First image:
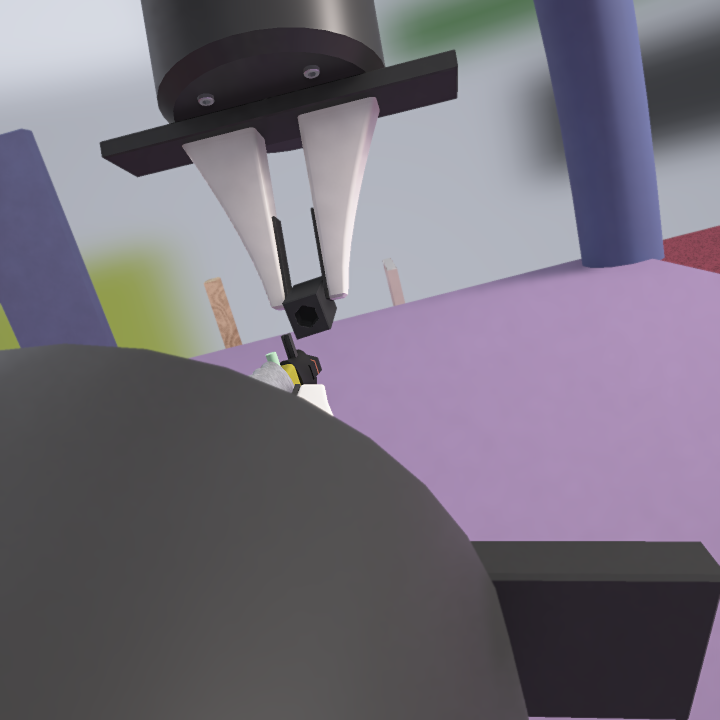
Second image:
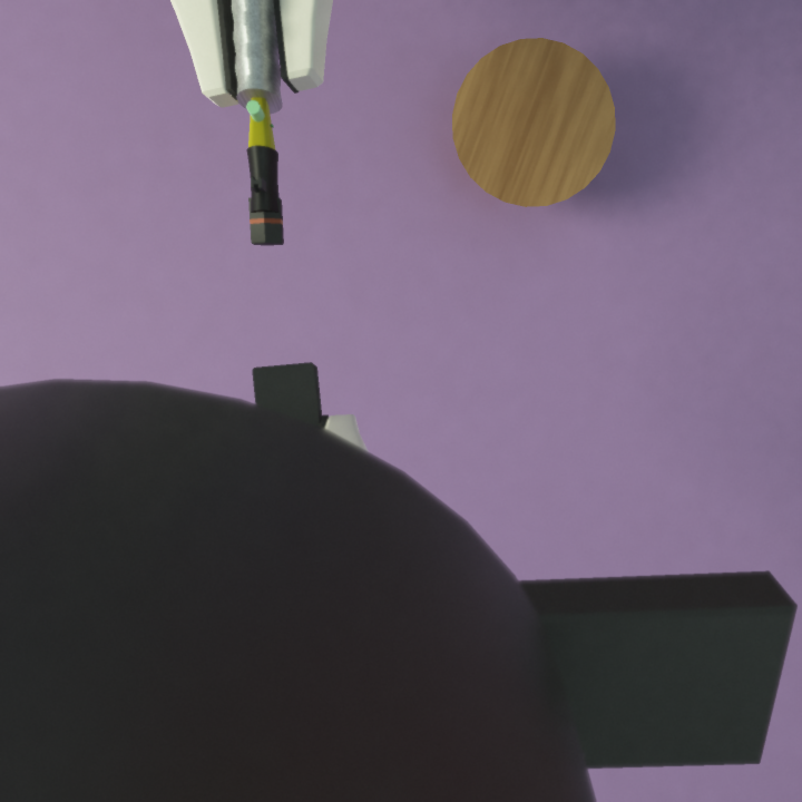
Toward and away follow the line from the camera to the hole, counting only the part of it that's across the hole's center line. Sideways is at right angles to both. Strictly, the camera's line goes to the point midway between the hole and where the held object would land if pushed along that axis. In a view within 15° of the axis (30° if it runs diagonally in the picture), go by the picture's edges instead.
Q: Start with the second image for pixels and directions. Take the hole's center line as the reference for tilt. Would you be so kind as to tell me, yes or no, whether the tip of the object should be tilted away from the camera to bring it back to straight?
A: No
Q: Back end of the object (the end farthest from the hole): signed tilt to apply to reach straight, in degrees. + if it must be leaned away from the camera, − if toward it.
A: 9°
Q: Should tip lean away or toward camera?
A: toward
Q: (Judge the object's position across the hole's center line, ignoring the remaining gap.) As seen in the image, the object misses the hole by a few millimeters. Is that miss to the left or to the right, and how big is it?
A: To the left, 1.3 mm
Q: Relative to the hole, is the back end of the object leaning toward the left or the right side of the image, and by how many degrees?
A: Toward the right side, 3 degrees
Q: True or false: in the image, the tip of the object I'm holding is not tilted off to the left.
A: False
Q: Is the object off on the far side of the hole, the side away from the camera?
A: Yes
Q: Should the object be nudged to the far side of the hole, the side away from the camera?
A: No
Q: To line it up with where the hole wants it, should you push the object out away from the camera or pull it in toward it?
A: Pull in
